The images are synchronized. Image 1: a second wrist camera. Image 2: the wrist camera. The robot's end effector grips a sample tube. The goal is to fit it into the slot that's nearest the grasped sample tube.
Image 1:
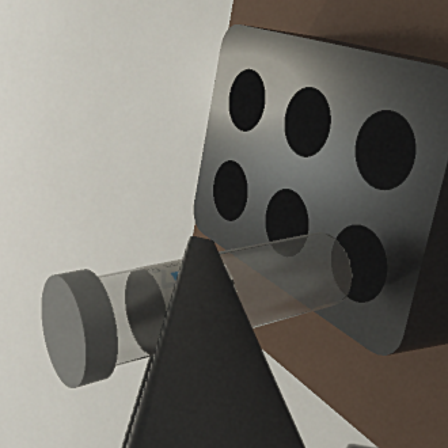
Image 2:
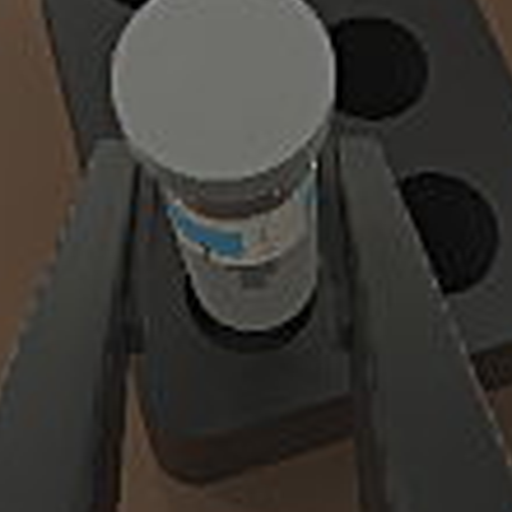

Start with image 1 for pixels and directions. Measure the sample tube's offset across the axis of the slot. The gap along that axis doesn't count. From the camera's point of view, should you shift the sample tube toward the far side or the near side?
The far side
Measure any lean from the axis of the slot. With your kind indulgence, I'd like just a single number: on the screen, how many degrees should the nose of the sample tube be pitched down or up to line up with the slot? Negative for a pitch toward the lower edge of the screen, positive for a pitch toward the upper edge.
-6°
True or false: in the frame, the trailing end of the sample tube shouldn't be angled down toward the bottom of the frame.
True
